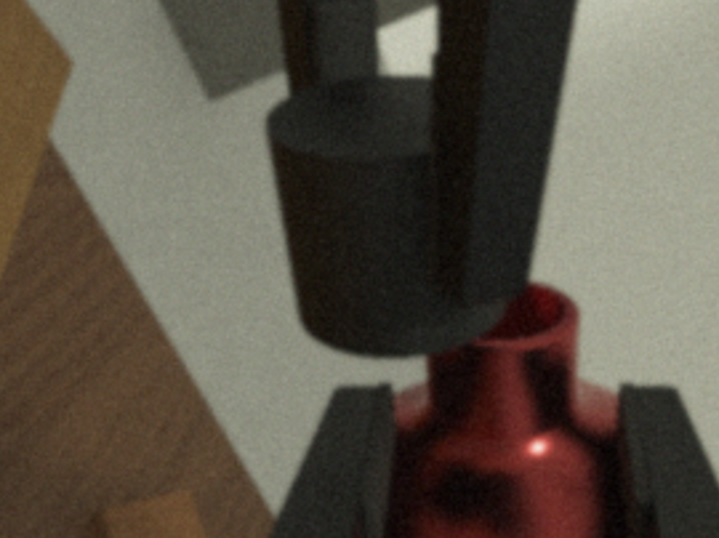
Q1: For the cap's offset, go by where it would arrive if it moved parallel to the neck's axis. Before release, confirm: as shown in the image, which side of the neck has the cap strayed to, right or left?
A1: Left
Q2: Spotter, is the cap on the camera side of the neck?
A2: Yes
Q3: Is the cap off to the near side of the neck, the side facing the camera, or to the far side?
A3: near
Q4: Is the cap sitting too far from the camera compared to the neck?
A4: No
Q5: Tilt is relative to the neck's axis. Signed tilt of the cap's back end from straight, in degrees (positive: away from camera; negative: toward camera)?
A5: -3°
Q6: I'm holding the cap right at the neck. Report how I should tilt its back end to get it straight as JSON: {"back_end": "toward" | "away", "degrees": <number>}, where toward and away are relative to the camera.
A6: {"back_end": "away", "degrees": 3}
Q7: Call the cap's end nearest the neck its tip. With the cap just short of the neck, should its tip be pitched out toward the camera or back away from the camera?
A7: Out toward the camera
